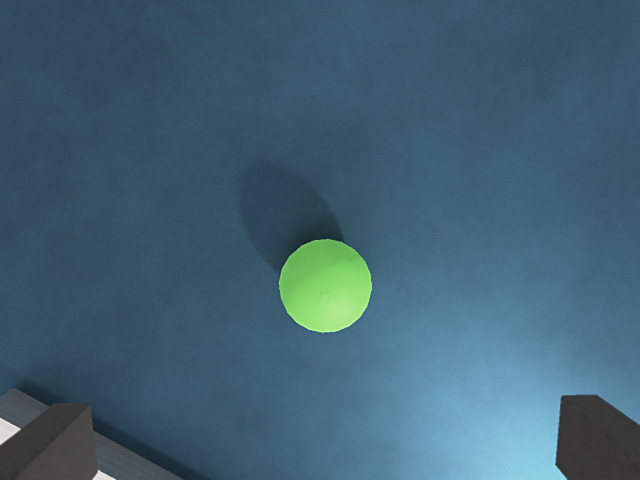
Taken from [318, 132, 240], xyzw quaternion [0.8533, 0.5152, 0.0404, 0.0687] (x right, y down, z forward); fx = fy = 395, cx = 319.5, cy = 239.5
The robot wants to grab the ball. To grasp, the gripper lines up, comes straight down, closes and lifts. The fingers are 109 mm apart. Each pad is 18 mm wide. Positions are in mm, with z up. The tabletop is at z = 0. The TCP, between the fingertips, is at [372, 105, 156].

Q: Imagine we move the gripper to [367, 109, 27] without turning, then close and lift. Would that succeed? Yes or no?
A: Yes

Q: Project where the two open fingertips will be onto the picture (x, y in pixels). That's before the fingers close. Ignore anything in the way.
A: [226, 276] and [422, 273]

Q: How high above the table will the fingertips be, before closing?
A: 27 mm
